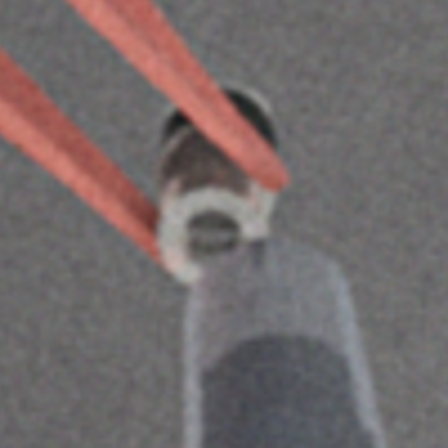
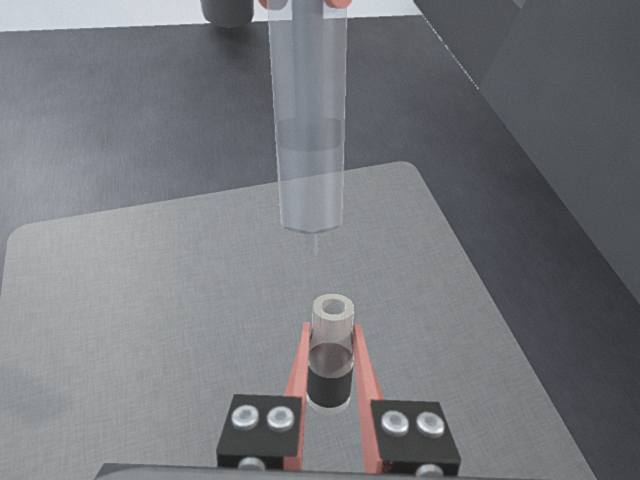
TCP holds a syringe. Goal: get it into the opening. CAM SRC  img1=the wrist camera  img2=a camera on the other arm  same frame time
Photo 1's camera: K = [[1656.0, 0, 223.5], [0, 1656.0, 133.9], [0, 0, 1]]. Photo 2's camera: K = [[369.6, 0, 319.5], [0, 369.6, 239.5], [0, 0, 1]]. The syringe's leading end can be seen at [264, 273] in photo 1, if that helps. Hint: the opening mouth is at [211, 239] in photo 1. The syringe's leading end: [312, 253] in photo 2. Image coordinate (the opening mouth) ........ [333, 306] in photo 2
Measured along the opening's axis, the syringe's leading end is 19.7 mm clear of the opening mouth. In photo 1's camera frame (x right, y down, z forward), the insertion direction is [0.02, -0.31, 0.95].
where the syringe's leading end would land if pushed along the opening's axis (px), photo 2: [311, 302]
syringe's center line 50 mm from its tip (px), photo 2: [309, 86]
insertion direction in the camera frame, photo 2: [-0.03, 0.88, 0.48]

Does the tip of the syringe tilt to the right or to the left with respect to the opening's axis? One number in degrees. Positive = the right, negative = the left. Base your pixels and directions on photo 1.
-3

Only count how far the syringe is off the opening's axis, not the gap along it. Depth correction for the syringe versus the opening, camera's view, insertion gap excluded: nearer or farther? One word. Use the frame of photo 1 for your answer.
farther

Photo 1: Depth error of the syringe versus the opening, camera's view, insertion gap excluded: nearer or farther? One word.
nearer
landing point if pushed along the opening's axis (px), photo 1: [264, 215]
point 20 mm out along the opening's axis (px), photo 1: [206, 300]
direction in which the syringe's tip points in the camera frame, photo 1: [-0.02, -0.31, 0.95]
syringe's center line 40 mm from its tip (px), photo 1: [283, 432]
